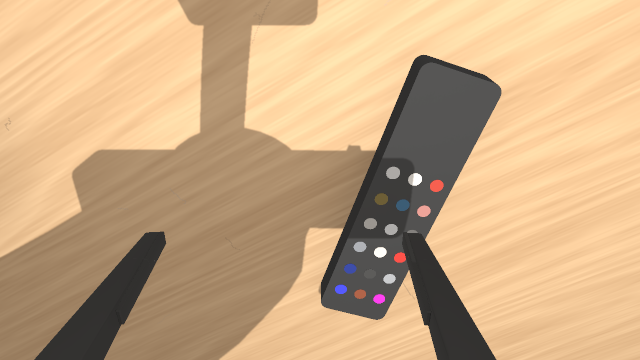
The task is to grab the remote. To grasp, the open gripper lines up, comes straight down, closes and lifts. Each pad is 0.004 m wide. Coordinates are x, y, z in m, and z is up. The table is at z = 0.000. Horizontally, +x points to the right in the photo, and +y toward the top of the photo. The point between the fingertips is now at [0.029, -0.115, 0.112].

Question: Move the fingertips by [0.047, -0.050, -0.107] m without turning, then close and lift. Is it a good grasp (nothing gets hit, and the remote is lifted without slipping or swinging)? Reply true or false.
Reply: true
